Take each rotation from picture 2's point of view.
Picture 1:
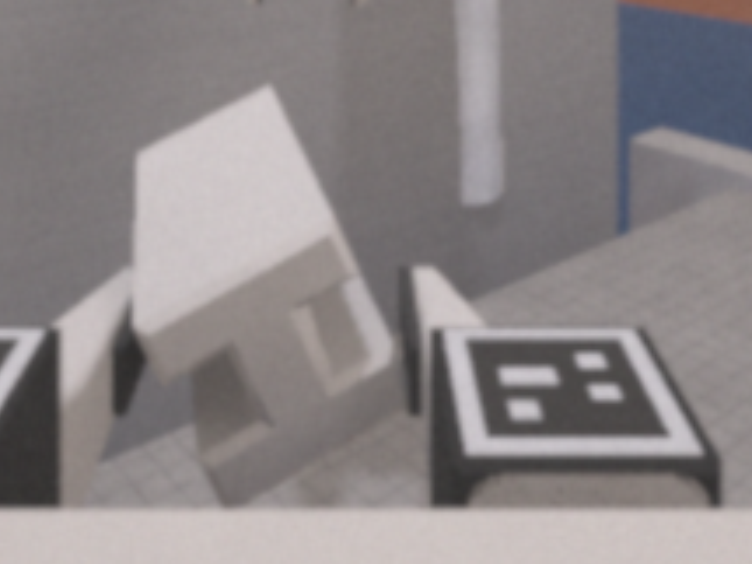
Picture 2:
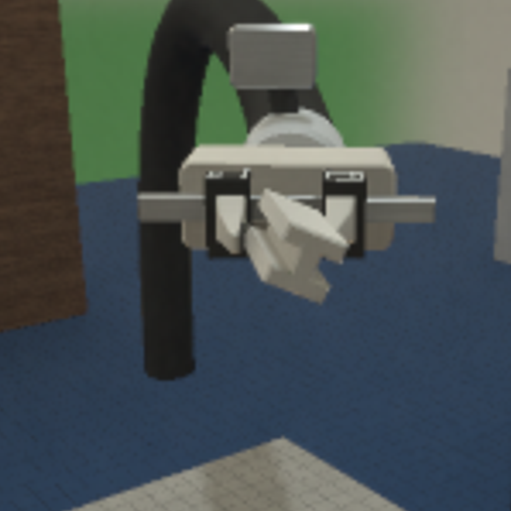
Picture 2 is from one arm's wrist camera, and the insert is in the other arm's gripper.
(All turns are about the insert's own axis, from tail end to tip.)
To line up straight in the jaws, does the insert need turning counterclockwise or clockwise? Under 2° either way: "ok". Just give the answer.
counterclockwise
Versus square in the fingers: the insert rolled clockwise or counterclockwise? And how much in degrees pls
clockwise, 25°
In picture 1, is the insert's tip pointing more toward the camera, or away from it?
away
